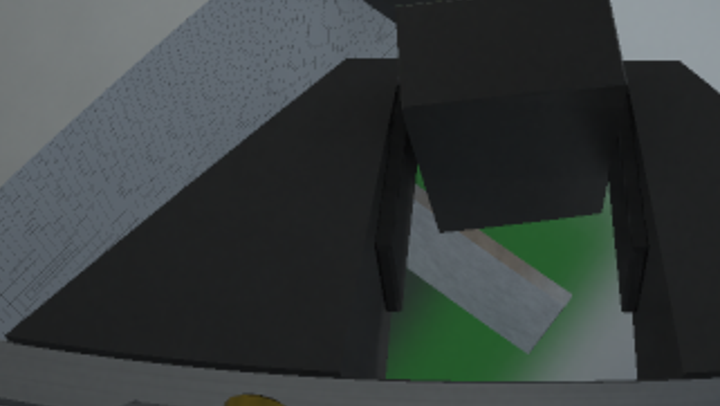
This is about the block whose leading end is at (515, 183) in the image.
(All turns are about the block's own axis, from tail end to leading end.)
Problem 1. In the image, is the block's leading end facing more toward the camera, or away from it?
away
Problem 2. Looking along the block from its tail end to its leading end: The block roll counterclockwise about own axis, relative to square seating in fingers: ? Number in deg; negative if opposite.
7
